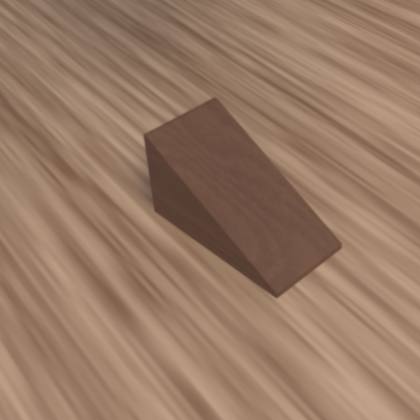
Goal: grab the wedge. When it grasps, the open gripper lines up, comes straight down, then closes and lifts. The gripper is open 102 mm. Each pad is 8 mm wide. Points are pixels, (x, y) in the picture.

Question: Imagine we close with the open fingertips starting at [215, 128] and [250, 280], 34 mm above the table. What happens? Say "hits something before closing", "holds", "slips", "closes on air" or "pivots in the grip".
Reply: hits something before closing
